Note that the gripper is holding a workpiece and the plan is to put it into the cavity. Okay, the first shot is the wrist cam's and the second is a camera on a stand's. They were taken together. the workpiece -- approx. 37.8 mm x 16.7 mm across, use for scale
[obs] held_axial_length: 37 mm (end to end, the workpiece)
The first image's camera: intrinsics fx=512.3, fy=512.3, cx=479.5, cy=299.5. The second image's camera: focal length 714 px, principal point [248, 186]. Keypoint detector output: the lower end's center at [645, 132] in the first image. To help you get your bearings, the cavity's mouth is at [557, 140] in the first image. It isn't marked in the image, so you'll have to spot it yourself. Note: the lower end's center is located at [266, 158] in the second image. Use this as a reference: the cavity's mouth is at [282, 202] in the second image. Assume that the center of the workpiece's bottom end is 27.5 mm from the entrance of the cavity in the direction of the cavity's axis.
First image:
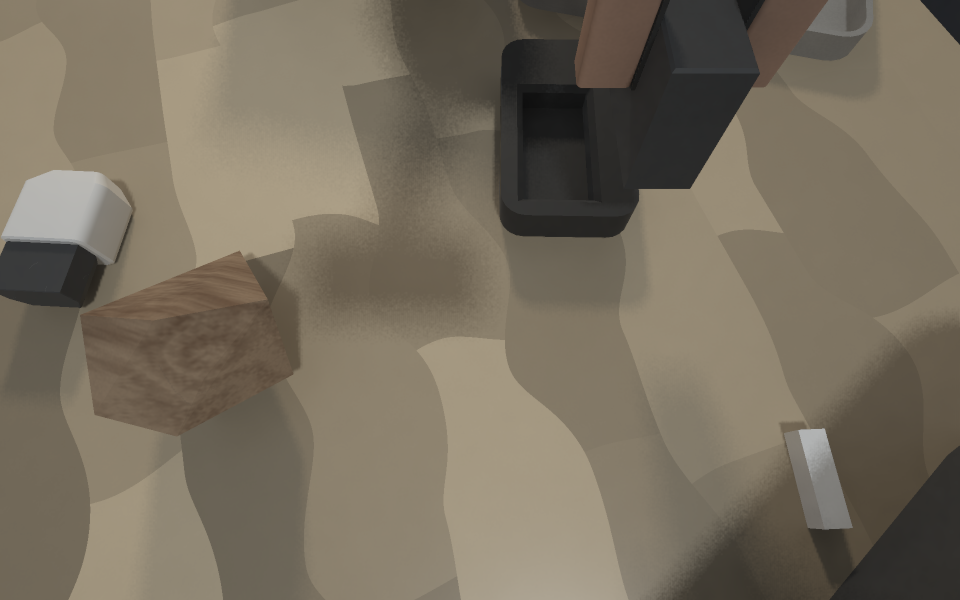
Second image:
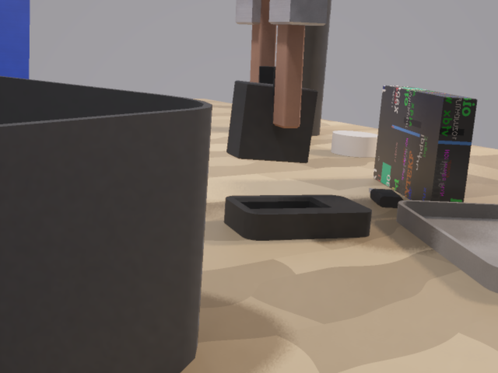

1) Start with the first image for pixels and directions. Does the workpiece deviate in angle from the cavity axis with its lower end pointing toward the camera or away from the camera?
Toward

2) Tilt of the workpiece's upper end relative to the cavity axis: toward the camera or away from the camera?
Away
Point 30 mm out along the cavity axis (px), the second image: [286, 148]
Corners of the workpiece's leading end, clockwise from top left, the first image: [609, 82], [664, 82], [685, 188], [625, 188]
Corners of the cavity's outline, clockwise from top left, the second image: [237, 198], [309, 197], [327, 206], [252, 208]
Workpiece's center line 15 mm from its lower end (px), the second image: [270, 128]

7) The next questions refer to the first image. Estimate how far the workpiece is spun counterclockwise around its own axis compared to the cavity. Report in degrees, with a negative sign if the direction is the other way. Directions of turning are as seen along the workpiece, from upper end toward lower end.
1.2
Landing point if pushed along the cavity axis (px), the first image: [619, 190]

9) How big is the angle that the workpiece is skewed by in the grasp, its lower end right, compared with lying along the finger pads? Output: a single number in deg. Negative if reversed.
-0.2
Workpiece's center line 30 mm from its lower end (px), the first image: [687, 32]

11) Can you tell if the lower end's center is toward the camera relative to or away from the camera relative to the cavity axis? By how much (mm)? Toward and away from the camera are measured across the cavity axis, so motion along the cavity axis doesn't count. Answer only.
Toward, 13 mm

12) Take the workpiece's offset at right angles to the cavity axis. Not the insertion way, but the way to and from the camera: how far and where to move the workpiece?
13 mm farther from the camera
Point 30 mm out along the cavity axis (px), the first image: [572, 69]
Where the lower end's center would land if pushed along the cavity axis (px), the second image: [262, 211]
